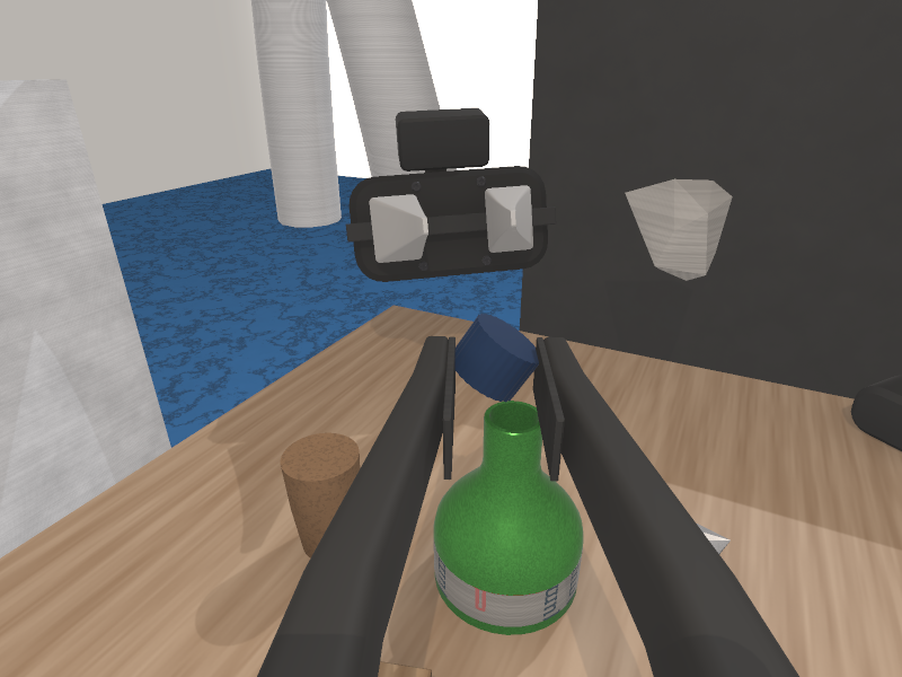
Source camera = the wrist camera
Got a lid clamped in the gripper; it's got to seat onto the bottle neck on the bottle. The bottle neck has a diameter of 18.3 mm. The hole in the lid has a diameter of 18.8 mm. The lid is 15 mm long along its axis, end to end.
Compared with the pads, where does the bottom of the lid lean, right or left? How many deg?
Left, 33°

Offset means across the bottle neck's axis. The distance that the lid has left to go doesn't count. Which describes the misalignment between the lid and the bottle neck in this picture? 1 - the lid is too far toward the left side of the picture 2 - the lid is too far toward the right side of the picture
1

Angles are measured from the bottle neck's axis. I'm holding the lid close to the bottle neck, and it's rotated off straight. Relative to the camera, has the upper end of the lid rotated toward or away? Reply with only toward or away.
away

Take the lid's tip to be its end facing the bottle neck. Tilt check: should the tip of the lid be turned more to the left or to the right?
right

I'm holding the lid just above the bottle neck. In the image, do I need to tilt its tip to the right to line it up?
Yes

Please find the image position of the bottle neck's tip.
x=514, y=416

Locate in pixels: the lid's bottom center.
x=481, y=375

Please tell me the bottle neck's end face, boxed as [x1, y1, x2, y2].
[484, 400, 544, 434]

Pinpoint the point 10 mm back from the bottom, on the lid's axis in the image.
x=500, y=350

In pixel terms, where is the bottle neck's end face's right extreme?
x=544, y=417

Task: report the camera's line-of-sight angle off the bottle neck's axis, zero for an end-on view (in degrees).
56°

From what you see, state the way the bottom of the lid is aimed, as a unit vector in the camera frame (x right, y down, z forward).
[-0.54, 0.76, 0.36]

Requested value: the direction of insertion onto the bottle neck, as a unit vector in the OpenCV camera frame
[0.00, 0.89, 0.45]

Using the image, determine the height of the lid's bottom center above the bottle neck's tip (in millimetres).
14 mm

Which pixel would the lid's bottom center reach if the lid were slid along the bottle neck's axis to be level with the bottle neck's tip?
x=480, y=414
